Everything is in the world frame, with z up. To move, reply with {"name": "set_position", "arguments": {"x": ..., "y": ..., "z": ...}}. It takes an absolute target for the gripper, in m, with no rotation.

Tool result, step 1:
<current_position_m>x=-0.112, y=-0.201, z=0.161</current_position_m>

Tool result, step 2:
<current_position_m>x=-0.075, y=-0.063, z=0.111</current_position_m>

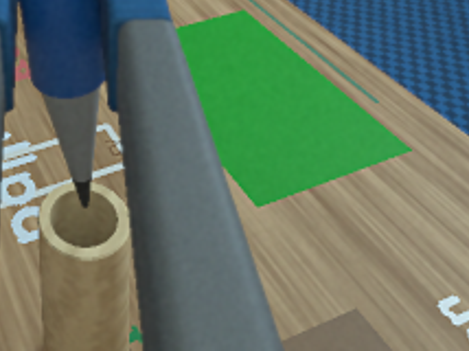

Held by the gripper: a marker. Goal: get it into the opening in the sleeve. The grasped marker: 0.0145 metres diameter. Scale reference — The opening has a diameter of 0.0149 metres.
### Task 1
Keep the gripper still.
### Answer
{"name": "set_position", "arguments": {"x": -0.075, "y": -0.063, "z": 0.111}}

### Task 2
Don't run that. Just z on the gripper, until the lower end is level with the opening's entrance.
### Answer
{"name": "set_position", "arguments": {"x": -0.075, "y": -0.063, "z": 0.098}}
